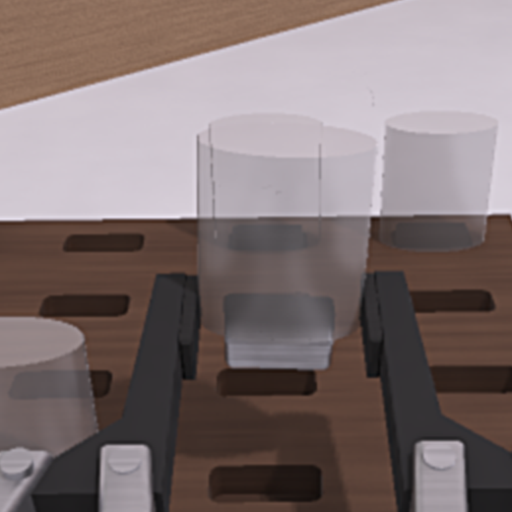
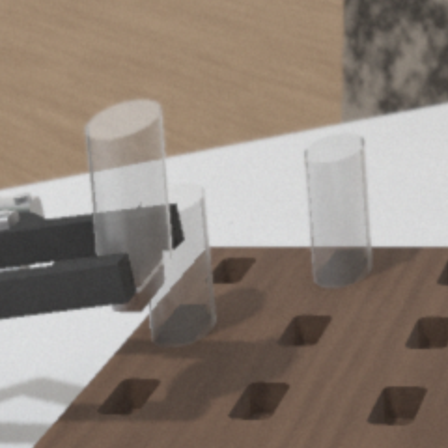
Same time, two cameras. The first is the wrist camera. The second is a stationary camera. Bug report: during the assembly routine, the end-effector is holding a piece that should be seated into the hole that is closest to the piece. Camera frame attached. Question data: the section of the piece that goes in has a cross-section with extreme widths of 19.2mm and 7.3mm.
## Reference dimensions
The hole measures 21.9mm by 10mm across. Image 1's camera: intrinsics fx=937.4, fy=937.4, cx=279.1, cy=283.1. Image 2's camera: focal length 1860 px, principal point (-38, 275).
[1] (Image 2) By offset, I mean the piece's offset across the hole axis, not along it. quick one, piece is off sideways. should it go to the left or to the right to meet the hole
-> to the left
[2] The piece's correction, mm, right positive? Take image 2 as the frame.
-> -4.6 mm
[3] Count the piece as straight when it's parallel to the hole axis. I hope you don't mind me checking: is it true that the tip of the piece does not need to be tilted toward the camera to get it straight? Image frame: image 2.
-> No
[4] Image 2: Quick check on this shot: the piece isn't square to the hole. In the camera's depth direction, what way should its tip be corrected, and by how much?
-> Toward the camera, 3°
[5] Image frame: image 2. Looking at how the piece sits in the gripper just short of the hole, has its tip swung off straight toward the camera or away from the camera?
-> Its tip has swung 3° away from the camera.
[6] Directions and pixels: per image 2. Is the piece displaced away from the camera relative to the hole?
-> No
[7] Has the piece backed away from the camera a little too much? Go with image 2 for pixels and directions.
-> No
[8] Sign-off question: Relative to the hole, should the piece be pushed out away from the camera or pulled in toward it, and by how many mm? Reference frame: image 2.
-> Out away from the camera, 4.5 mm
